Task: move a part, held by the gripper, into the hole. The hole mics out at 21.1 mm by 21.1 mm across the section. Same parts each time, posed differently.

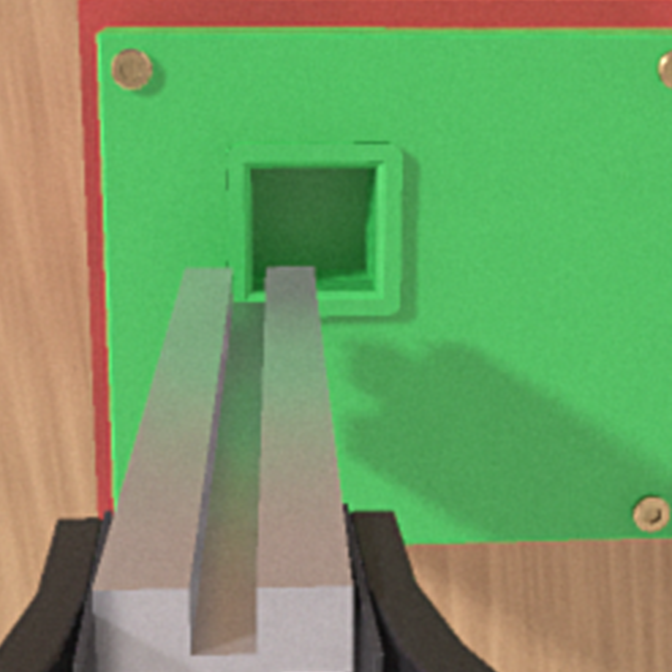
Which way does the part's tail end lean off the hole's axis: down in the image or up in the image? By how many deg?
up, 0.1°
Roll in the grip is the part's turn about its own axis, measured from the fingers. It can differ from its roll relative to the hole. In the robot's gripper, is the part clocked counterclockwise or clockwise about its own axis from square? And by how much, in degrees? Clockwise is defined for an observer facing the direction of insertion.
0.0°
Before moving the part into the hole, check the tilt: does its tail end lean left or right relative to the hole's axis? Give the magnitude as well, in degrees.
left, 2.1°
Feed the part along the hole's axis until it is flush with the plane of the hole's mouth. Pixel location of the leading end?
x=248, y=304
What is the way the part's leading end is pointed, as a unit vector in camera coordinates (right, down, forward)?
[-0.05, -0.25, 0.97]
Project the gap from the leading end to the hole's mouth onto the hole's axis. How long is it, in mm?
Can't tell exactly when looking along the axis: probably 1 to 28 mm. A side view would help.

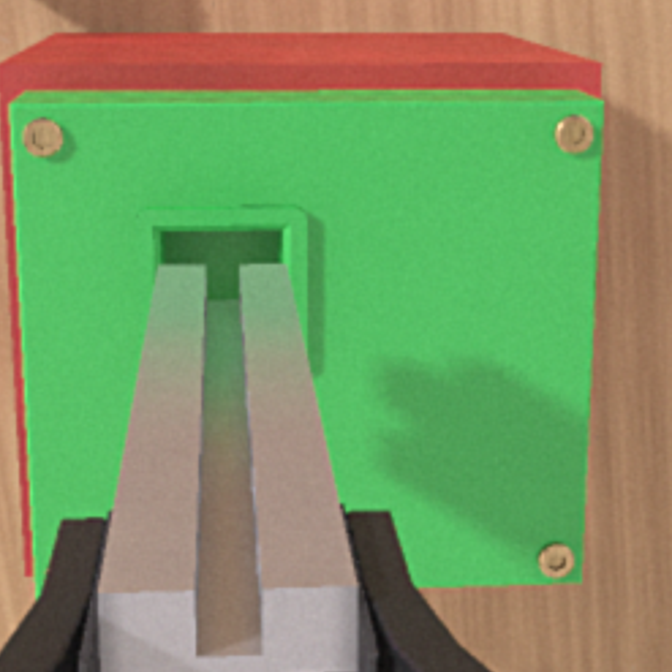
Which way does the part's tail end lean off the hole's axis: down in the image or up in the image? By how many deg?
0.0°
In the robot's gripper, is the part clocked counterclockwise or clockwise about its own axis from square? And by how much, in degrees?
0.0°
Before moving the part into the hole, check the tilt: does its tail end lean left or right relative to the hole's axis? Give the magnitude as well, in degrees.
0.0°
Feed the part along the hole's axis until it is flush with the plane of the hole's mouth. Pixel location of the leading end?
x=223, y=292
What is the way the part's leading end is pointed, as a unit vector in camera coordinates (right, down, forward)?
[-0.08, -0.26, 0.96]
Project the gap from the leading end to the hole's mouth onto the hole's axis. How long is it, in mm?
Can't tell exactly when looking along the axis: probably 8 to 35 mm. A side view would help.

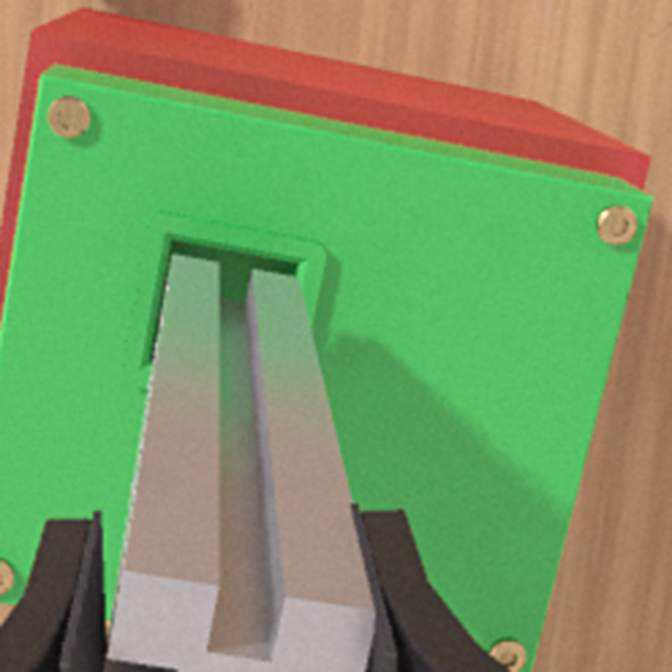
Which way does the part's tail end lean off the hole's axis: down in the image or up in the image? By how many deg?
0.0°
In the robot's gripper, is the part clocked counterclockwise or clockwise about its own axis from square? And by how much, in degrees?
clockwise, 11.6°
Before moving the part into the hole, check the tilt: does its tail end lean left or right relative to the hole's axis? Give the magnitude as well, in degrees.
left, 0.1°
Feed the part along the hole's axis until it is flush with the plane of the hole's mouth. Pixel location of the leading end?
x=223, y=313
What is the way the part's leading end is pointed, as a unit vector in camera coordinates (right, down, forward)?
[-0.08, -0.26, 0.96]
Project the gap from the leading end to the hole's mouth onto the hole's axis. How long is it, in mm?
Can't tell exactly when looking along the axis: probably 0 to 19 mm. A side view would help.

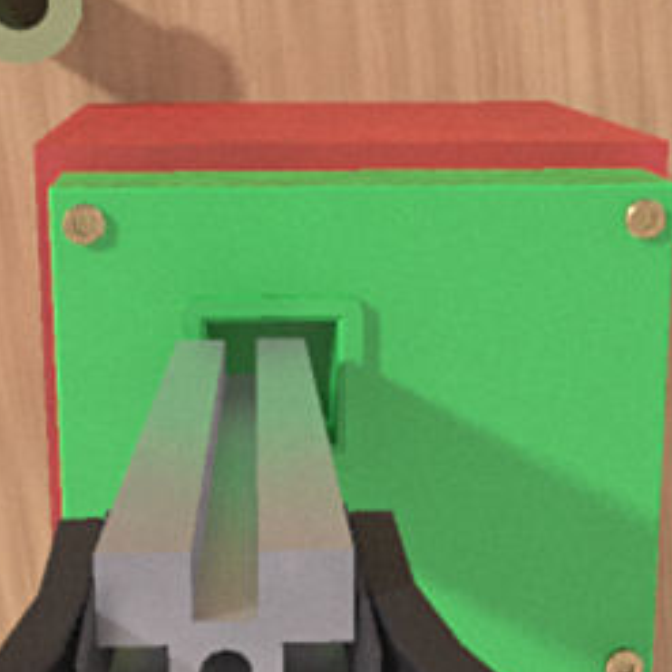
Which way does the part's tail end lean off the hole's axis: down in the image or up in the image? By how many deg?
up, 5.1°
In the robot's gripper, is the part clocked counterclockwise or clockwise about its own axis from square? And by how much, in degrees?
clockwise, 0.1°
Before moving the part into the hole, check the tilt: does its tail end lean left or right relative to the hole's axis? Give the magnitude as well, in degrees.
left, 1.0°
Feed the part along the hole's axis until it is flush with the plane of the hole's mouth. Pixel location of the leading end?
x=241, y=391
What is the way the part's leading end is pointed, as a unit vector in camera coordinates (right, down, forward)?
[-0.06, -0.14, 0.99]
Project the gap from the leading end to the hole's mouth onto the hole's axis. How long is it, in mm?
Can't tell exactly when looking along the axis: probably 0 to 16 mm. A side view would help.

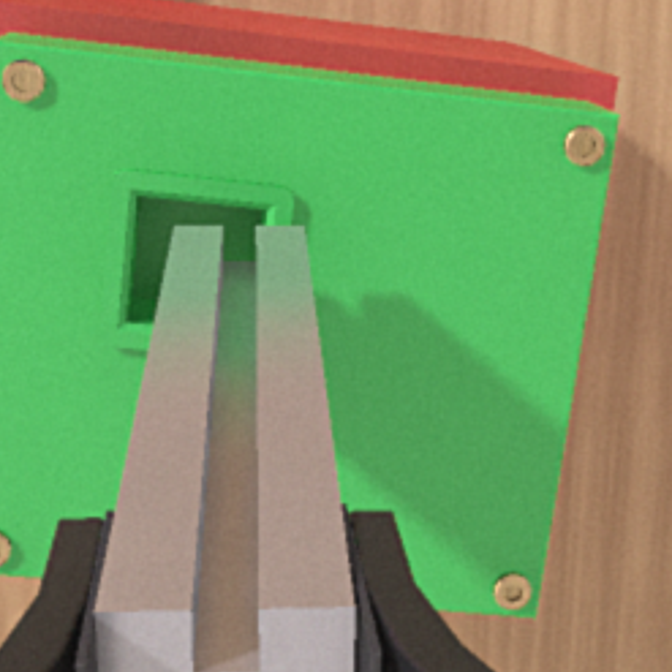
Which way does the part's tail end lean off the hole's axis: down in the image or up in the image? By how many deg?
down, 3.5°
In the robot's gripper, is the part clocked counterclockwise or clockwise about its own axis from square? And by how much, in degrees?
0.0°
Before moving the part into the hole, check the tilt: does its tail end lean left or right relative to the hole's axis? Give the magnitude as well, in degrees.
left, 1.4°
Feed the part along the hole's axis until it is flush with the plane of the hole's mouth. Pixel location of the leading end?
x=239, y=273
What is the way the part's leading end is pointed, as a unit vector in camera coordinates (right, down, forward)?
[-0.06, -0.32, 0.95]
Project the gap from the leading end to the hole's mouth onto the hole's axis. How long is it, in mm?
Can't tell exactly when looking along the axis: probably 0 to 21 mm. A side view would help.

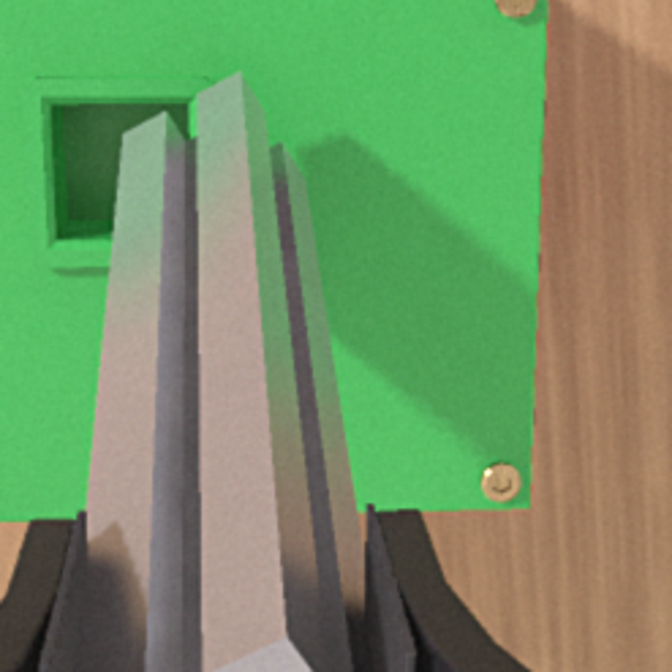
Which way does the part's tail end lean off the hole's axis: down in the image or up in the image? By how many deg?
down, 15.8°
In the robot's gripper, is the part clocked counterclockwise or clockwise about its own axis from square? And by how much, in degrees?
counterclockwise, 28.9°
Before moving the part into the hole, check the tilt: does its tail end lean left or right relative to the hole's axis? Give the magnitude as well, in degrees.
right, 0.5°
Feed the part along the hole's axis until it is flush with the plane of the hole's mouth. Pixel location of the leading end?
x=215, y=152
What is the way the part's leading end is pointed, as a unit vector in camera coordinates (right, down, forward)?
[-0.09, -0.51, 0.86]
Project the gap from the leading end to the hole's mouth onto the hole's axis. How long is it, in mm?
Can't tell exactly when looking along the axis: probably 0 to 15 mm. A side view would help.

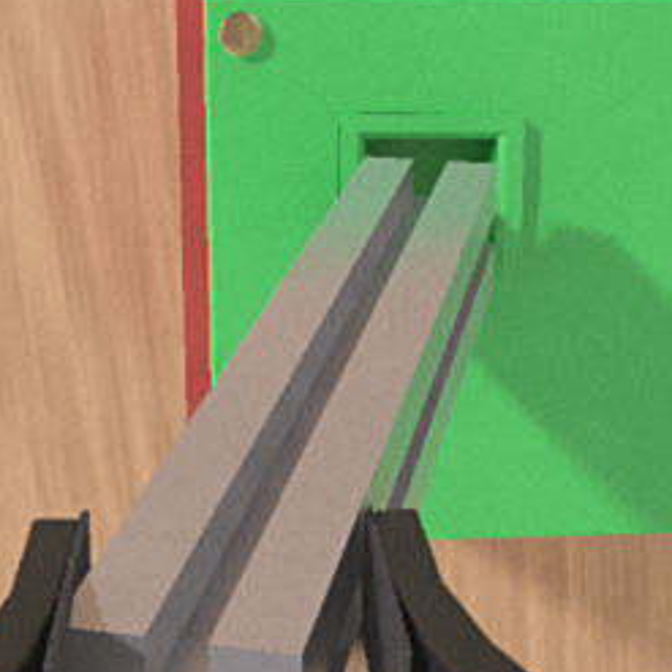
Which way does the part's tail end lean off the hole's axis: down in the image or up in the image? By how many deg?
down, 9.6°
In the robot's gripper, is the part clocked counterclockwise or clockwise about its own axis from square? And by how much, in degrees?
counterclockwise, 1.5°
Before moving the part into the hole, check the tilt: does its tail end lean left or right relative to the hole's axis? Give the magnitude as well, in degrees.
left, 16.6°
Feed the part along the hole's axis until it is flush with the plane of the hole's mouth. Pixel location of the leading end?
x=421, y=213
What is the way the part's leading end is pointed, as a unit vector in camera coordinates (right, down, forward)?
[0.21, -0.41, 0.89]
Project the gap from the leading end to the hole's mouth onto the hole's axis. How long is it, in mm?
Can't tell exactly when looking along the axis: probably 0 to 19 mm. A side view would help.

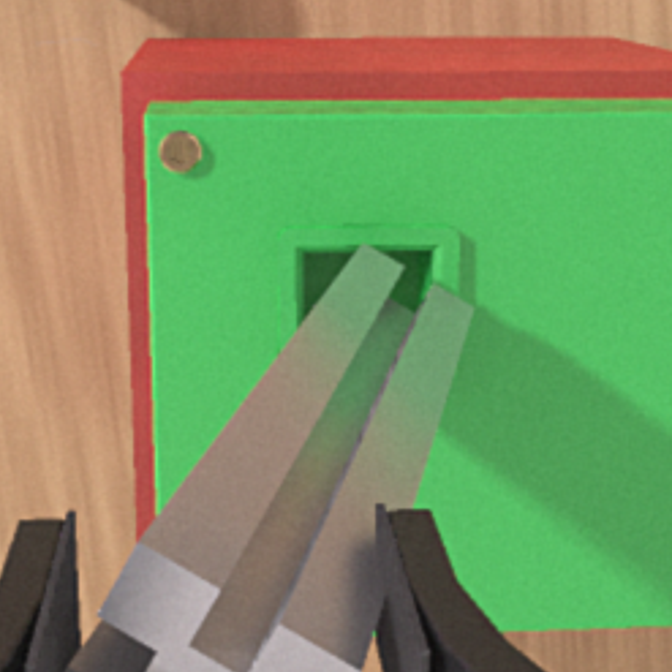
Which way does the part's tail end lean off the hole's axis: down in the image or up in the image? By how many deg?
0.0°
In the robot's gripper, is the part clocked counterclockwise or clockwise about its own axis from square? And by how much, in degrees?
clockwise, 29.0°
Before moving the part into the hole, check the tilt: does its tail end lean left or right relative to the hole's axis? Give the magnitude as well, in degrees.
left, 13.3°
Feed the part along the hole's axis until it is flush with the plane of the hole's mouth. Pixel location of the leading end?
x=382, y=316
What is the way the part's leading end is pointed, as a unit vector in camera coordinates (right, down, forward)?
[0.15, -0.26, 0.96]
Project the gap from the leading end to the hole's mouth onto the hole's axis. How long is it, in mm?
Can't tell exactly when looking along the axis: probably 0 to 18 mm. A side view would help.
